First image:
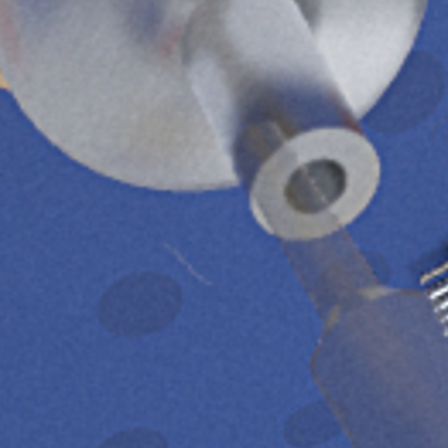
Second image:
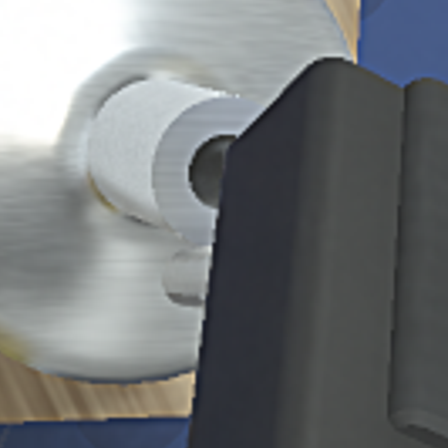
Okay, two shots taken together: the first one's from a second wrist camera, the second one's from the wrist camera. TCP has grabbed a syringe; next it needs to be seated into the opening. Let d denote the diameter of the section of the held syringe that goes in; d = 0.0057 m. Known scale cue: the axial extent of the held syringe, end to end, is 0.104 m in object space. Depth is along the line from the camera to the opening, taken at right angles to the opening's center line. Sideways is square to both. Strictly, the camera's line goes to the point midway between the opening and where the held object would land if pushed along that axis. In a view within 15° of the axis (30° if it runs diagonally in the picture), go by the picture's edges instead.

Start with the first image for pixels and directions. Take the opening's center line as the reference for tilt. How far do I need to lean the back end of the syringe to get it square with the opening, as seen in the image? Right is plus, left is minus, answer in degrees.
-4°

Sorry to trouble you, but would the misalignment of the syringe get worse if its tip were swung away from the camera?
No

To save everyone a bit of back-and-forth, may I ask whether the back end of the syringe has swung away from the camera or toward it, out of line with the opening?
Away

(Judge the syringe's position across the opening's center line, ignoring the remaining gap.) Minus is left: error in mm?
-3.0 mm

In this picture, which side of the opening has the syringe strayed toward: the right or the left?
It has strayed toward the left.

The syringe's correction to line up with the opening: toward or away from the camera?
Away

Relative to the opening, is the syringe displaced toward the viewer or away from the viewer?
Toward the viewer

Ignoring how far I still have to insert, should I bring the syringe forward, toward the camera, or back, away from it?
I should bring it back.
